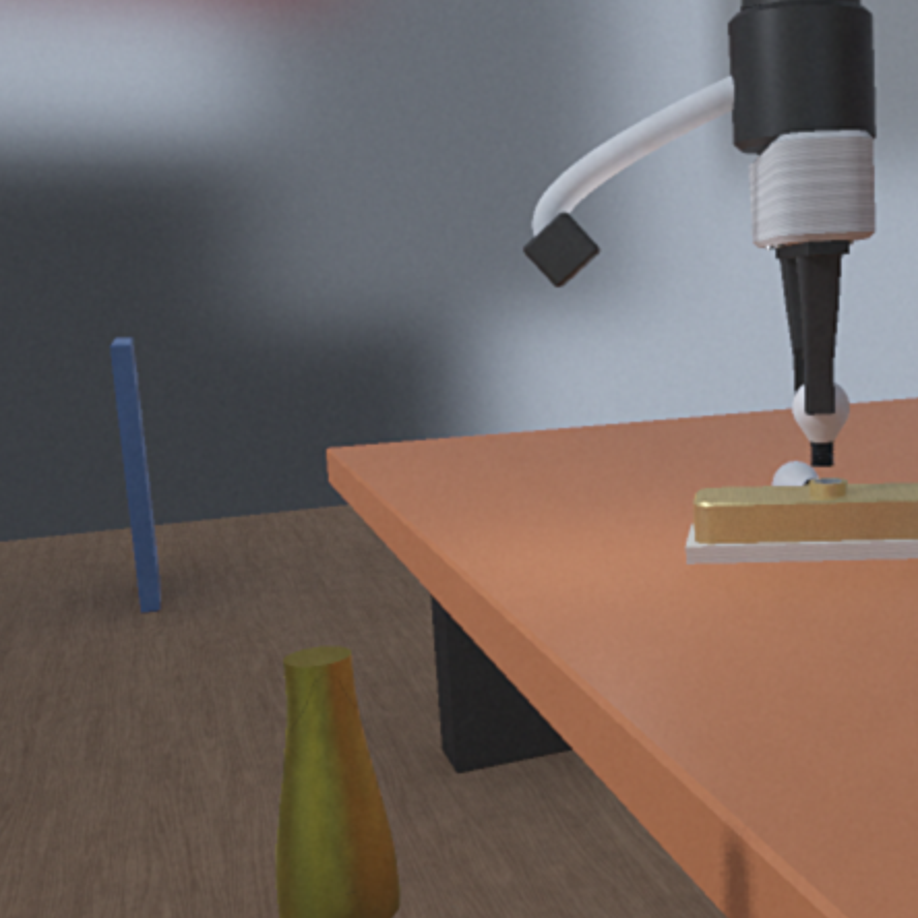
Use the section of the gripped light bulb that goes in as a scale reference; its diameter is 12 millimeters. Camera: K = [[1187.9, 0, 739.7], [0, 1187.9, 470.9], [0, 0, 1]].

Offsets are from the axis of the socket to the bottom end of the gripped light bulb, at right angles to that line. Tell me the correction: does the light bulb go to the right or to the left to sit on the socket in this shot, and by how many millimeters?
To the right, 3 millimeters
